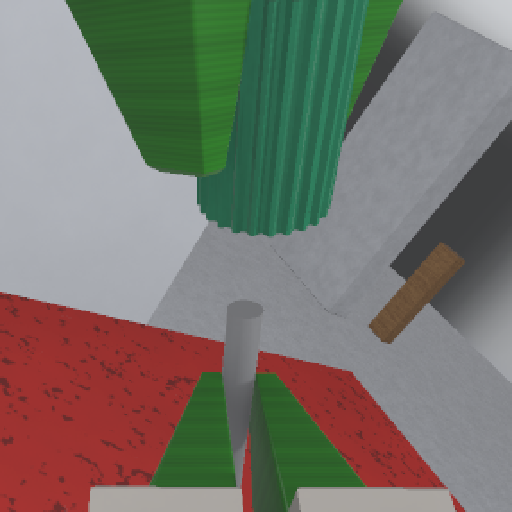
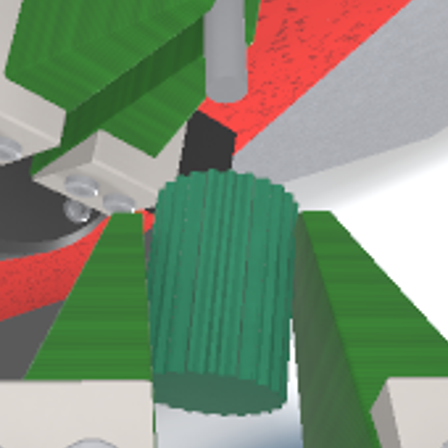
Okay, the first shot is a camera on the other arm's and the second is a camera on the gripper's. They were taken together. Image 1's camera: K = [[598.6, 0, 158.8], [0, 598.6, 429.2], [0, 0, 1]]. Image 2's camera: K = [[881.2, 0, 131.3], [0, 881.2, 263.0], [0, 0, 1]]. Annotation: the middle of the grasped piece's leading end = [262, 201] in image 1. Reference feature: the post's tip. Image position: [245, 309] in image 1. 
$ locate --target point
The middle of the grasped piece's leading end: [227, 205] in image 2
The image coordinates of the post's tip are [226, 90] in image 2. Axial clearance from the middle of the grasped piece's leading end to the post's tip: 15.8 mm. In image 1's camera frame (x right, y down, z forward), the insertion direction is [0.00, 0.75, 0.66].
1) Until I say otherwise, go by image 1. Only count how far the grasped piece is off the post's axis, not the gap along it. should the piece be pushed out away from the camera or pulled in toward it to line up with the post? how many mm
pushed out away from the camera, 1.0 mm
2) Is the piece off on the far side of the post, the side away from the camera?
No
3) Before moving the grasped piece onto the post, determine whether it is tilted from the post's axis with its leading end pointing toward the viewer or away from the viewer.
away
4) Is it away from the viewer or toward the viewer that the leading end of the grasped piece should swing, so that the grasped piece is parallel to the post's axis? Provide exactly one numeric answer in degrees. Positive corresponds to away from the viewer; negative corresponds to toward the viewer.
-7.4
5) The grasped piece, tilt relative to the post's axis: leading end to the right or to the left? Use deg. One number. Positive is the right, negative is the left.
1.0
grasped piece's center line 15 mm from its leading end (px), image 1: [275, 67]
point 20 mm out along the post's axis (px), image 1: [260, 163]
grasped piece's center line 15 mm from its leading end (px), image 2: [215, 325]
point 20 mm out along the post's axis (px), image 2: [232, 231]
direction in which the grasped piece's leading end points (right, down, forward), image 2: [0.13, -0.91, 0.40]
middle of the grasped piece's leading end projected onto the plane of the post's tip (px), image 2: [223, 96]
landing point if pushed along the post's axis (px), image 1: [250, 312]
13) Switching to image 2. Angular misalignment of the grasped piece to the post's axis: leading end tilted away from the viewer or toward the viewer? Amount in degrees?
3.1° toward
